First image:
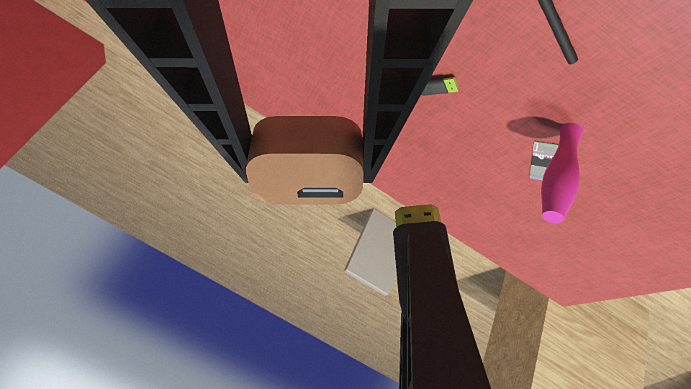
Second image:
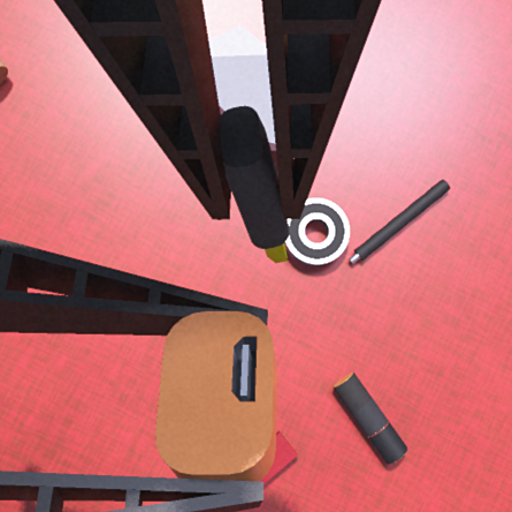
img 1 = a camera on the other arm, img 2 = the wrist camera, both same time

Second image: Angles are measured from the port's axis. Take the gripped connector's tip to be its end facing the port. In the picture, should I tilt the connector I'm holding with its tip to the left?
Yes
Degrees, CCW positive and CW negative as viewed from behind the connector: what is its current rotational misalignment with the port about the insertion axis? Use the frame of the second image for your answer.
8°
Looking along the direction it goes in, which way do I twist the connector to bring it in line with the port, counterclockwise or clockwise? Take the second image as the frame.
Twist it 8° clockwise.
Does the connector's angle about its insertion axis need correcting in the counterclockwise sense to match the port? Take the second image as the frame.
No.
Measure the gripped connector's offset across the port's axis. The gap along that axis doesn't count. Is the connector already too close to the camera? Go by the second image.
No
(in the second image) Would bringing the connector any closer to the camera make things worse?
No
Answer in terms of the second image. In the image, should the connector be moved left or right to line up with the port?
Left
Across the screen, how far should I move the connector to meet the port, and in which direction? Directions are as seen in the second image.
11.2 mm to the left
